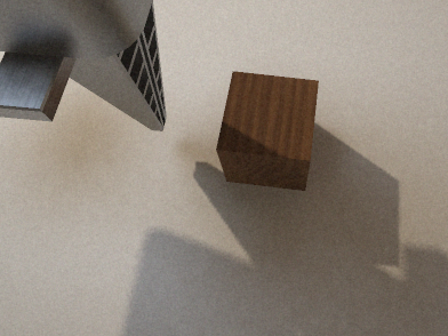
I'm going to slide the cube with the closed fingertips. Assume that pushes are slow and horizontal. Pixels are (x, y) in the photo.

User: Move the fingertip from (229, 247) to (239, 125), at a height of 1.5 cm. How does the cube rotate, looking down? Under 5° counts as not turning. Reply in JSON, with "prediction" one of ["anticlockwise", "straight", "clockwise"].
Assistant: {"prediction": "clockwise"}
